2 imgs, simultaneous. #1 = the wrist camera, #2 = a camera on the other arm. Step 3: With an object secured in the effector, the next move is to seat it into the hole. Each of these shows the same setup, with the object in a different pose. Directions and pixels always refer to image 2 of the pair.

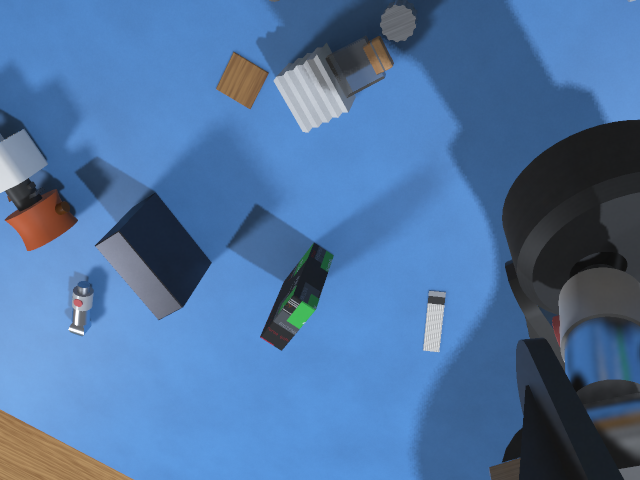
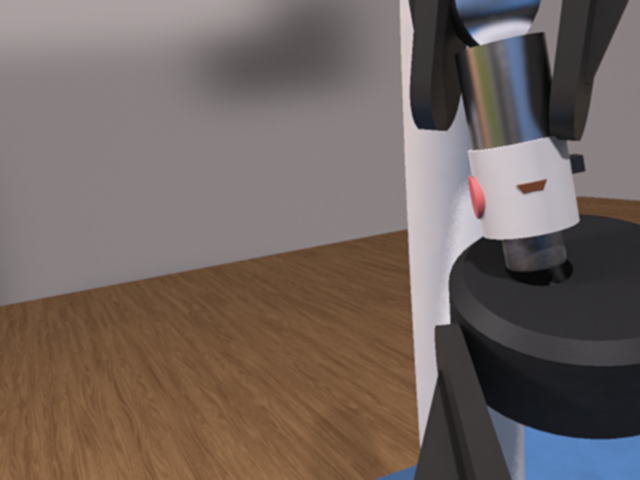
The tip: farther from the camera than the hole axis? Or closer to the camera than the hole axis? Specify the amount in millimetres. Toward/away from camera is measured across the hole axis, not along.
1.5 mm closer
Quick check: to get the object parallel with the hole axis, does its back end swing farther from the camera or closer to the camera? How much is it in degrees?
18.9° closer
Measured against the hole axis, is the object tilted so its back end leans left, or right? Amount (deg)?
11.0° left

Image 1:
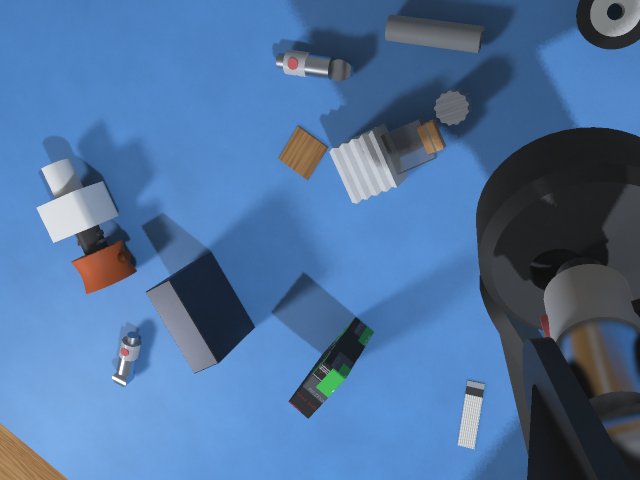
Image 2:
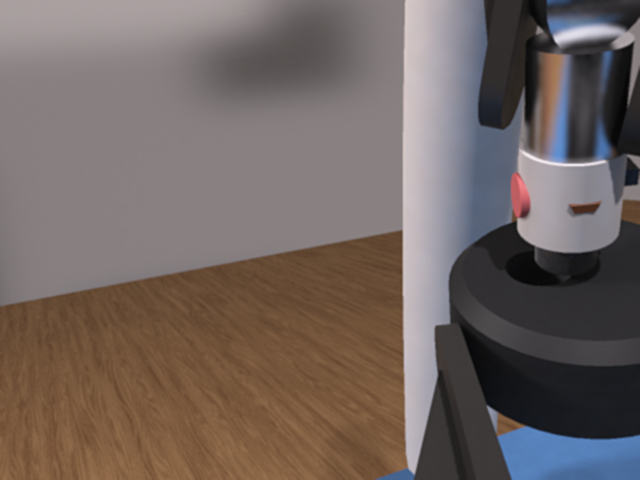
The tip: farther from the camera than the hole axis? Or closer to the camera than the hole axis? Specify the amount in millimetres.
0.3 mm closer
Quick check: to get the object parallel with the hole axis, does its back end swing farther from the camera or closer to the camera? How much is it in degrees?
0.0°
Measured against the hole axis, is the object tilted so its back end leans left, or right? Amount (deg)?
0.0°

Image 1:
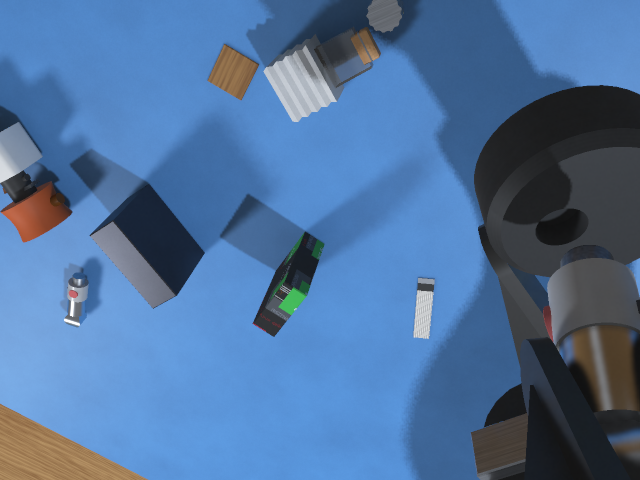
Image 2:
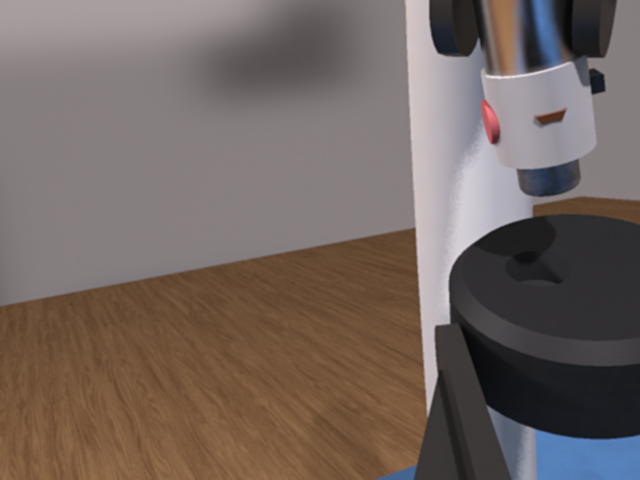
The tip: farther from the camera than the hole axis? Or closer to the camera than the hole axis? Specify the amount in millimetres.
3.8 mm farther
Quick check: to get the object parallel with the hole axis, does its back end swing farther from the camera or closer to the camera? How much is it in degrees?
2.2° closer
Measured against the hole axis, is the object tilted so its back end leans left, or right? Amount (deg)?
9.3° left

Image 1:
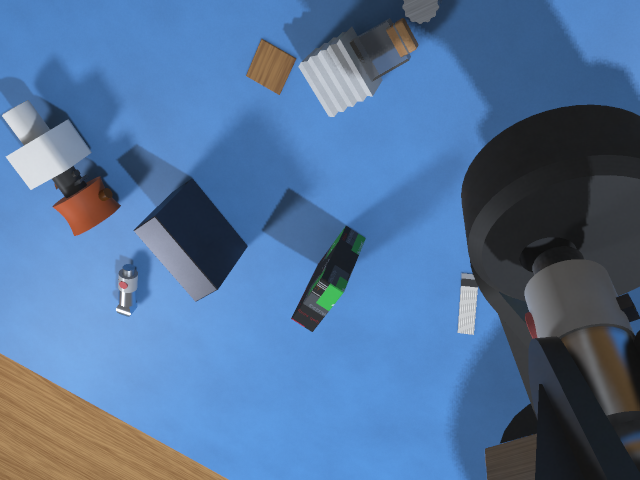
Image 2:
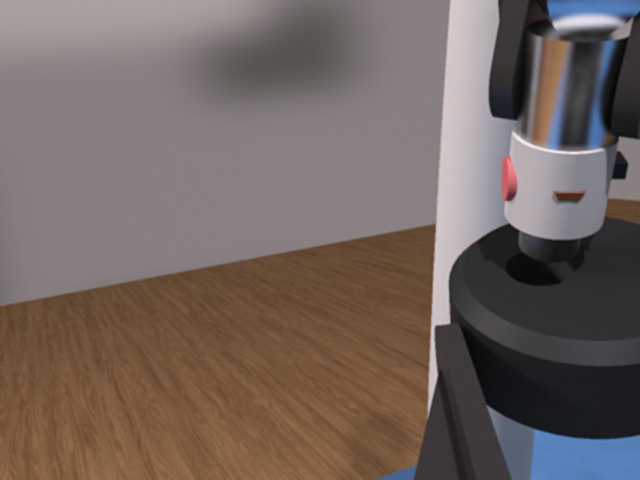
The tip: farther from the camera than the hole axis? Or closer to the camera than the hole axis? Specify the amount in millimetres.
1.3 mm farther
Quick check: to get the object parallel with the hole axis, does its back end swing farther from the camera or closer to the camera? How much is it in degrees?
0.0°
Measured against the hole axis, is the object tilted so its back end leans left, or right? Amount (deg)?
4.5° right
